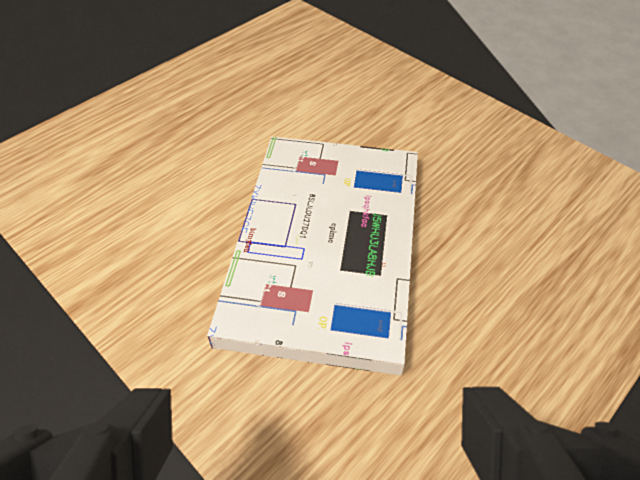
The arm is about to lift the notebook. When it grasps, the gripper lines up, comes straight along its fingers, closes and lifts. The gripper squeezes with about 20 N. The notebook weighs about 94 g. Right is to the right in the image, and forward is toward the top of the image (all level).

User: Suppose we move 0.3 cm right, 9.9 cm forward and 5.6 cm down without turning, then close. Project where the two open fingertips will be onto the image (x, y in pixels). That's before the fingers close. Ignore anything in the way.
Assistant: (239, 253) and (408, 253)

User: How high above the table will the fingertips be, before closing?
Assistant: 1.3 cm

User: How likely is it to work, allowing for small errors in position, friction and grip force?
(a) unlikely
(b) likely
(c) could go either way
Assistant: a
